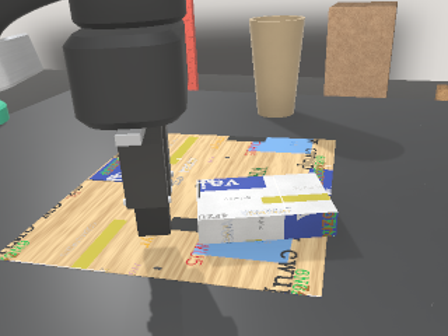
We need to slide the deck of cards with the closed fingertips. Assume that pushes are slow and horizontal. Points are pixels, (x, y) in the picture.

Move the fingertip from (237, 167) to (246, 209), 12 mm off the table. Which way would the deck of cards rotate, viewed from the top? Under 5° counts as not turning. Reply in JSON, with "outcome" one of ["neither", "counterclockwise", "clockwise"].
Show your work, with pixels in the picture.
In the picture, it goes mostly down.
The center of mass is at (261, 206).
The push's line passes left of the center of mass.
Pushing down, left of the center of mass, turns it counterclockwise.
Answer: {"outcome": "counterclockwise"}
